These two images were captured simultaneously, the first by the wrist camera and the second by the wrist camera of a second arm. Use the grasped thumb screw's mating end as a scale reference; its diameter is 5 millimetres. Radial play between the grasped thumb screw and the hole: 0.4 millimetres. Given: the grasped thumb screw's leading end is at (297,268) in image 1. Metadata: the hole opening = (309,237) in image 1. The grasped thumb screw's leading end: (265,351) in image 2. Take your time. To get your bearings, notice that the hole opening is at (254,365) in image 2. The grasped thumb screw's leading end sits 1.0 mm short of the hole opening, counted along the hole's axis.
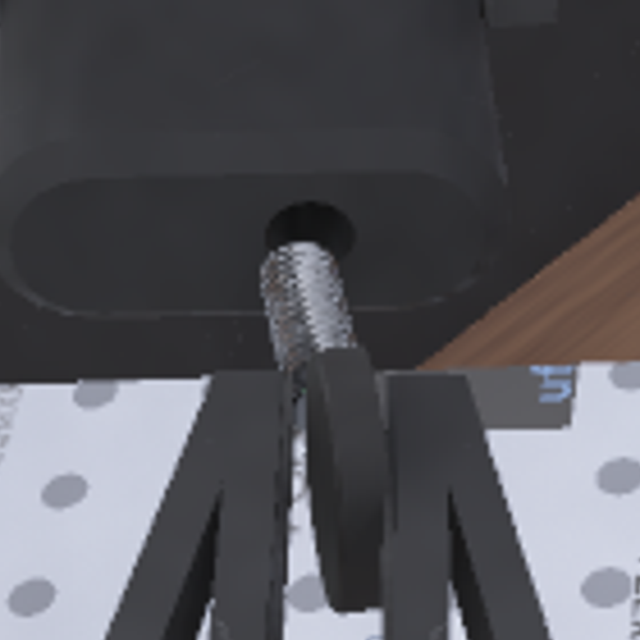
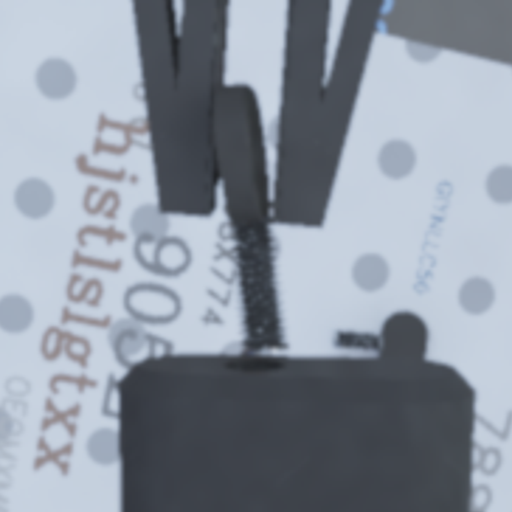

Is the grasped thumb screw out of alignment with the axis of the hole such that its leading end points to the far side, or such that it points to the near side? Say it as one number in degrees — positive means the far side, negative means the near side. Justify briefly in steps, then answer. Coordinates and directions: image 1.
Leading end at (297,268)
20 mm back along its center line: (351,505)
If it were straight, that would be at (310,486)
The difference has a component of 24.7 px to the far side
At about 12.37 px/mm, that's 24.7 / 12.37 = 2.0 mm
Its rear end leans asin(2.0 / 20) = 6° that way, so its leading end points to the near side
=> -6
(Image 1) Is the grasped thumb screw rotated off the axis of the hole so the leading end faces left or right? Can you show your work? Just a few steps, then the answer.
Leading end at (297,268)
20 mm back along its center line: (351,505)
If it were straight, that would be at (310,486)
The difference has a component of 40.5 px right
At about 17.15 px/mm, that's 40.5 / 17.15 = 2.4 mm
Its rear end leans asin(2.4 / 20) = 7° that way, so its leading end points left
=> left
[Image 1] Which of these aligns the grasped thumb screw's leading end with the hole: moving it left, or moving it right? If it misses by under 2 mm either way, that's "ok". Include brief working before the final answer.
Leading end at (297,268), hole at (309,237)
Gap along the axis ≈ 1.0 mm
Pushed straight in, it lands at (296,258)
Its miss has a component of 14.2 px left
Scale that way ≈ 15.75 px/mm
Offset = 14.2 / 15.75 = 0.9 mm
=> ok
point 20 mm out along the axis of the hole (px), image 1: (323,452)
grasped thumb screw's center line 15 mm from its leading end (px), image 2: (247,189)
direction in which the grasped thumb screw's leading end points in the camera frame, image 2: [0.10, 0.97, 0.21]
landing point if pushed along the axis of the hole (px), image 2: (265,362)
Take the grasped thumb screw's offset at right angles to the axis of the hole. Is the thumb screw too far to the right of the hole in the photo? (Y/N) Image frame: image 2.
Y
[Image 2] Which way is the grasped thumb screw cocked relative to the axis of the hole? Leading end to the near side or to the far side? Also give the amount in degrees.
6° to the near side
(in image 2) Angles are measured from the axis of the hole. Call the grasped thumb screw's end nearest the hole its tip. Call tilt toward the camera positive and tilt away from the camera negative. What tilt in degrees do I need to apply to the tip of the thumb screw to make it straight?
-6°
